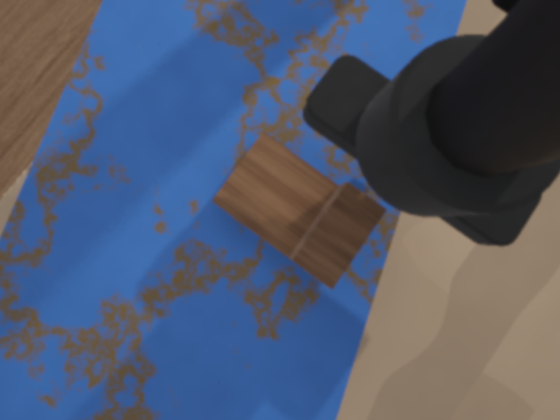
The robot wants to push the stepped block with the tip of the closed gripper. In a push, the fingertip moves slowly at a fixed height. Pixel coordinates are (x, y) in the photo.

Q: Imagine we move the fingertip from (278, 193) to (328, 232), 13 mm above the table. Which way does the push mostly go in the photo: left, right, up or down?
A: right

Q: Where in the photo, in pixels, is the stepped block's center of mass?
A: (312, 219)

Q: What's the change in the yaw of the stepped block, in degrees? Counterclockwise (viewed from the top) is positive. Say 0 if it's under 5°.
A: 0
